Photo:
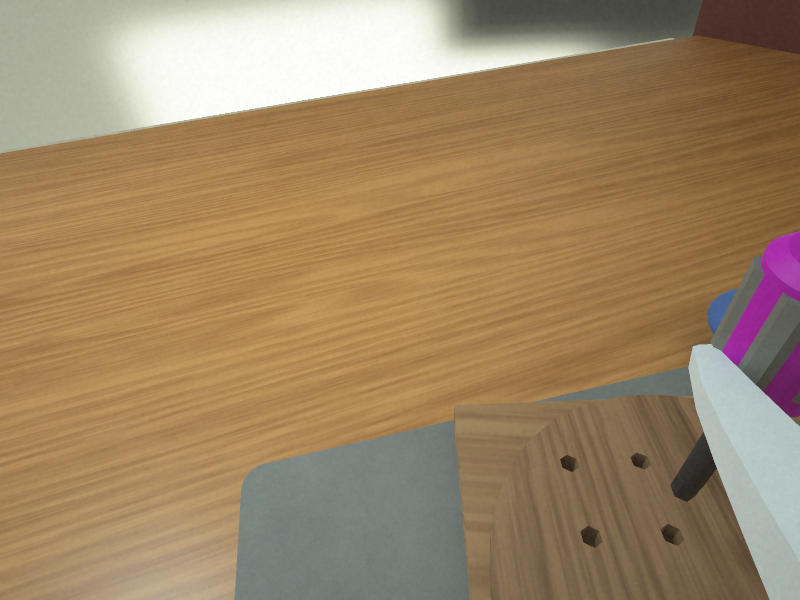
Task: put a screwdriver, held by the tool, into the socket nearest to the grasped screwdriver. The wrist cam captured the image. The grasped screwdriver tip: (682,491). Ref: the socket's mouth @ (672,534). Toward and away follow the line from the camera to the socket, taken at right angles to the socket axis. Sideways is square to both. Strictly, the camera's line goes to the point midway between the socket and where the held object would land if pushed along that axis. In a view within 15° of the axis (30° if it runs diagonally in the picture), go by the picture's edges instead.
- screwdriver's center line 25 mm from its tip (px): (705,458)
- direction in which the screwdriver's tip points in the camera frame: [0.13, 0.71, 0.69]
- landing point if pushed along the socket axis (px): (653,536)
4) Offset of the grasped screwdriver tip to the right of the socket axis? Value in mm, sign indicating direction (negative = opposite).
-4.8
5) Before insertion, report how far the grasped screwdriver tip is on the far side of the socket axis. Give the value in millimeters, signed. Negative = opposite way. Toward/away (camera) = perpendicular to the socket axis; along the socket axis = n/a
-6.0
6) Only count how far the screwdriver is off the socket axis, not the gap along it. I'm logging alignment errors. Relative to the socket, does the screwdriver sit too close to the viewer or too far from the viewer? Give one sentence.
It sits too close to the viewer.
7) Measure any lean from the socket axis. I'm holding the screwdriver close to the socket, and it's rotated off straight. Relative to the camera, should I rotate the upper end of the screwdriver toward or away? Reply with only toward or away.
away
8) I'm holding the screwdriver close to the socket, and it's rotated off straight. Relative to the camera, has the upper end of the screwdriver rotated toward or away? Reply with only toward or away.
toward
